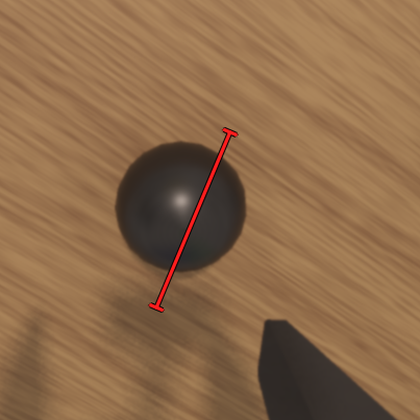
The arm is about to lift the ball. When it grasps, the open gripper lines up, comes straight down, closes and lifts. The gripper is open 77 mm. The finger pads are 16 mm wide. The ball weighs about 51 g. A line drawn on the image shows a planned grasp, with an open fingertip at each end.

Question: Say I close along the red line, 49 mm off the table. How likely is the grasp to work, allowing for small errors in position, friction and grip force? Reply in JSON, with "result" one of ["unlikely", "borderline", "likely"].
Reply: {"result": "unlikely"}
